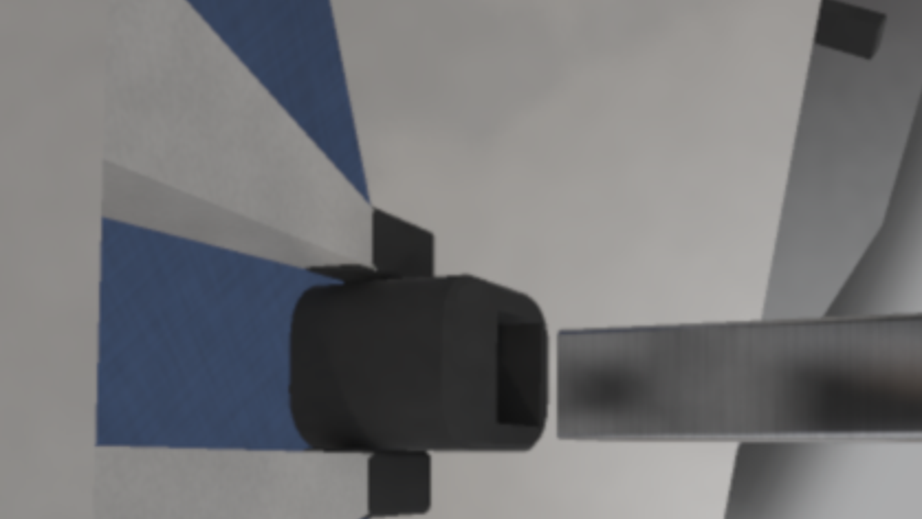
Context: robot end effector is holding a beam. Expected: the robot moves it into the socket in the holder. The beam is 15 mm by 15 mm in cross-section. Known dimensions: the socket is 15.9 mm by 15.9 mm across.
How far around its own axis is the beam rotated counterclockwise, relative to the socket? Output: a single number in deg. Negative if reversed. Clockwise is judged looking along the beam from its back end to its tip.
0
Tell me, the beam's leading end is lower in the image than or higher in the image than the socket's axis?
Lower
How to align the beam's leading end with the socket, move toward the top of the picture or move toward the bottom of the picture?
Up
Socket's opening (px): [519, 370]
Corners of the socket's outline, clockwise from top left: [497, 309], [541, 322], [540, 427], [495, 423]
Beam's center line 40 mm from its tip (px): [880, 381]
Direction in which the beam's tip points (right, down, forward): [-0.88, 0.01, 0.48]
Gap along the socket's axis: 9 mm
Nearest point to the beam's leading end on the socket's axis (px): [577, 369]
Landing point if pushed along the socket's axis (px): [519, 388]
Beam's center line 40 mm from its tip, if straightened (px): [880, 381]
